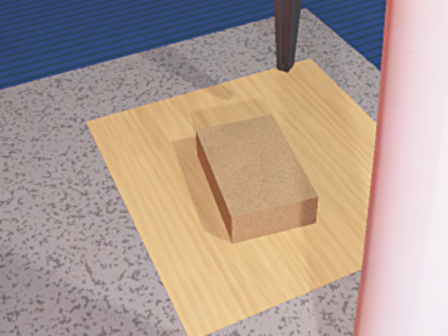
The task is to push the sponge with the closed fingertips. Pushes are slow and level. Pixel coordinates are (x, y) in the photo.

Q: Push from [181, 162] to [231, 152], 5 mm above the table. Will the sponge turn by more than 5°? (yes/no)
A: yes
